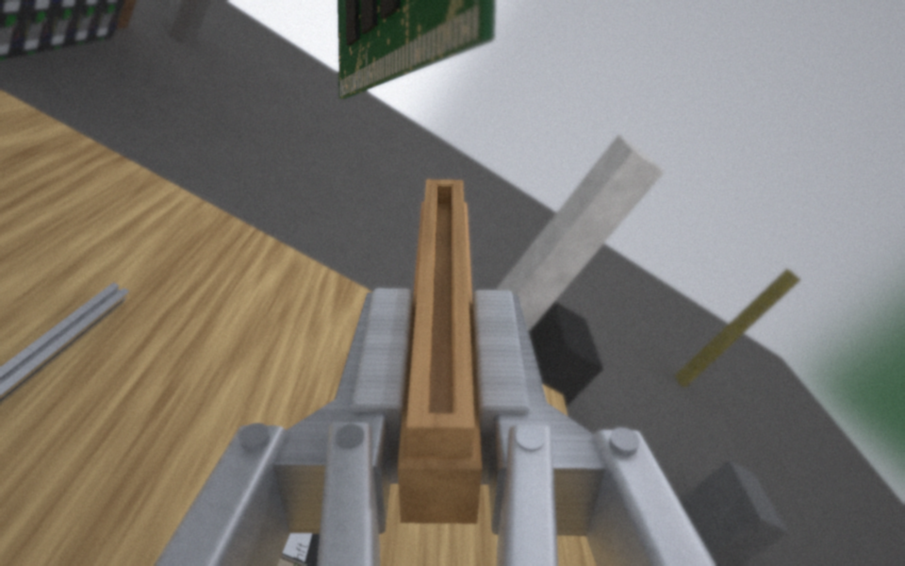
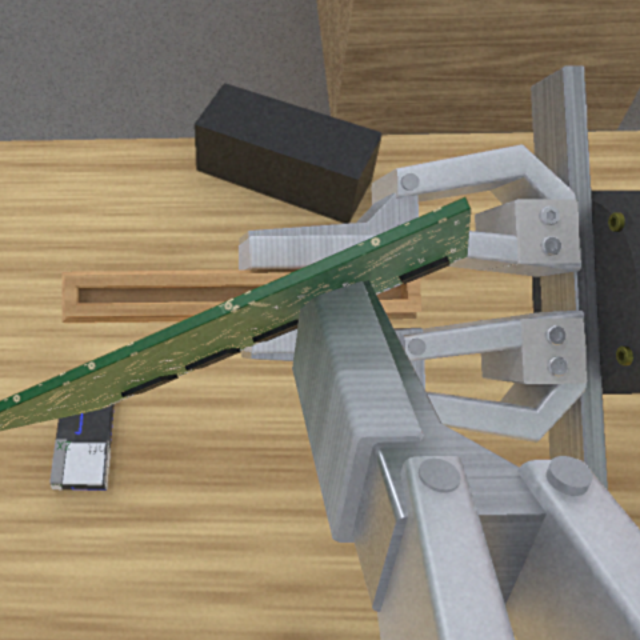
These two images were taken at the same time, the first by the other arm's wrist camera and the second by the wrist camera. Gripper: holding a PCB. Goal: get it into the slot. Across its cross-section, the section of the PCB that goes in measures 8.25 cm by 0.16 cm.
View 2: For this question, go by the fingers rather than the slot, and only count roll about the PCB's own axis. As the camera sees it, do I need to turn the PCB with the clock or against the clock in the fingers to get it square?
with
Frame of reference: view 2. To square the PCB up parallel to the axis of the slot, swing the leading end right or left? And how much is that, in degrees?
left, 22°
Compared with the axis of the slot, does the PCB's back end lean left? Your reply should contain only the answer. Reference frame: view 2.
yes
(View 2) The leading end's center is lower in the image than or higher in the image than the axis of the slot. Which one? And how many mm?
lower, 10.4 mm
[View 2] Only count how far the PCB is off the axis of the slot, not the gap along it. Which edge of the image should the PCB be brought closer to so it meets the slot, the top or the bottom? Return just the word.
top
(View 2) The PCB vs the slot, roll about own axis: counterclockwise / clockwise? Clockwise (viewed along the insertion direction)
counterclockwise
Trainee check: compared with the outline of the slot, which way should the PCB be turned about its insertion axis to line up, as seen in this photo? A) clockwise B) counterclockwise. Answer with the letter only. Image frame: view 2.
A
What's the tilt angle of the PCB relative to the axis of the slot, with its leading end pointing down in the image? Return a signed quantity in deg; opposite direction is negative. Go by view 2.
0
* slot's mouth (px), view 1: [443, 266]
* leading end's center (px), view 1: [388, 80]
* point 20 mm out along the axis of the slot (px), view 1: [444, 182]
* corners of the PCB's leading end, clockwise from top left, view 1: [340, 98], [475, 42], [487, 44], [347, 98]
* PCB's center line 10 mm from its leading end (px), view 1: [388, 20]
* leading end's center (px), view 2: [269, 334]
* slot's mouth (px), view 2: [243, 293]
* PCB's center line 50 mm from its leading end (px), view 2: [194, 336]
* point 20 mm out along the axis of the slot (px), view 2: [255, 289]
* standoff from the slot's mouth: 39.6 mm
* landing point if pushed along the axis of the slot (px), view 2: [244, 334]
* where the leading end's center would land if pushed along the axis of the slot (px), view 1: [396, 265]
